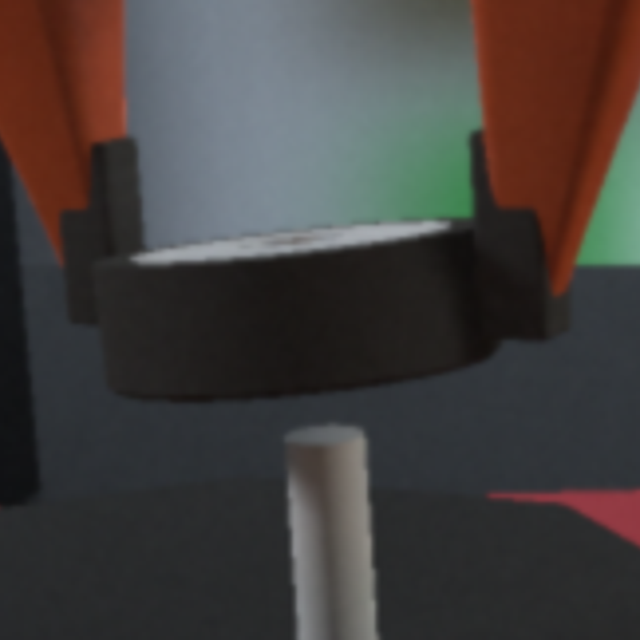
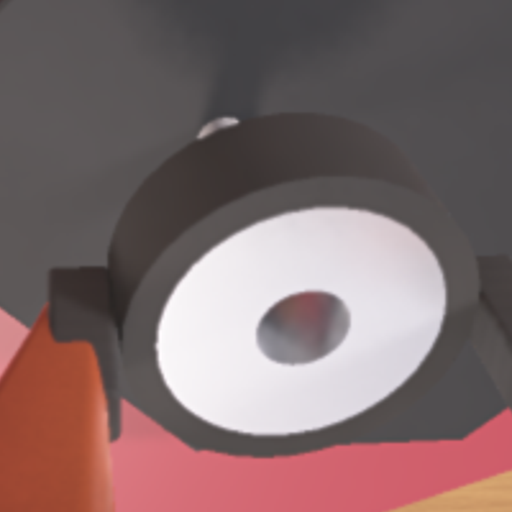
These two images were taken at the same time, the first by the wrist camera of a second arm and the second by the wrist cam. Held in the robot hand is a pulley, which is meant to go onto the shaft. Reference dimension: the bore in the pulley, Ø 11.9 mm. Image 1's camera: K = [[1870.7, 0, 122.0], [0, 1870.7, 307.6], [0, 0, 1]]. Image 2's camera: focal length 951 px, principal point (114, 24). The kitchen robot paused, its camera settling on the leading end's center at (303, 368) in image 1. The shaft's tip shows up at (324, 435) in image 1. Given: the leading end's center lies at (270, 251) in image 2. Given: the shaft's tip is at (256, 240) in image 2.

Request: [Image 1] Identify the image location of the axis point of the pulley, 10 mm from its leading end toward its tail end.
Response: (293, 279)

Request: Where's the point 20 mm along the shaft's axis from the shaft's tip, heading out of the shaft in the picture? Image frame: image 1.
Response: (313, 262)

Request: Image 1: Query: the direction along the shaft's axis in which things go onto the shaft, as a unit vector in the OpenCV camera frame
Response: [0.08, 0.98, 0.16]

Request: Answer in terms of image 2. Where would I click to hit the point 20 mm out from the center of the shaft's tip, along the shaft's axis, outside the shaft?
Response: (289, 337)

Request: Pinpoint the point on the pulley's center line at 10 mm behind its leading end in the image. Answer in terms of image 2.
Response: (292, 303)

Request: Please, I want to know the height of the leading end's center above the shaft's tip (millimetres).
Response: 9 mm

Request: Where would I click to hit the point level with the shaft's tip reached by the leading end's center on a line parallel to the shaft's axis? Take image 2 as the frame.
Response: (256, 212)

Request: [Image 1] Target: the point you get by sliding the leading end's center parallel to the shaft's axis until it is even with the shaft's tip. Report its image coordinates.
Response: (308, 445)

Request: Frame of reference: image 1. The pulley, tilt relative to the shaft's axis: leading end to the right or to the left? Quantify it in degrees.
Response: Right, 2°

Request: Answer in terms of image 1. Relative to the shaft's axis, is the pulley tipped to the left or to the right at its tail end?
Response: Left

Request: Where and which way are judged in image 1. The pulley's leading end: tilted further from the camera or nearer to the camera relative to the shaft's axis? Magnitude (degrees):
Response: Nearer, 4°

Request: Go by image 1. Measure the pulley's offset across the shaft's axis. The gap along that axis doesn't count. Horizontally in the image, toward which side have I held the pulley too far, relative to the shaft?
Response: The left.

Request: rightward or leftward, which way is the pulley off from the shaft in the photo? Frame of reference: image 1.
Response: leftward

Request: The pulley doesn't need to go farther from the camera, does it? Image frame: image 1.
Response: Yes, it does.
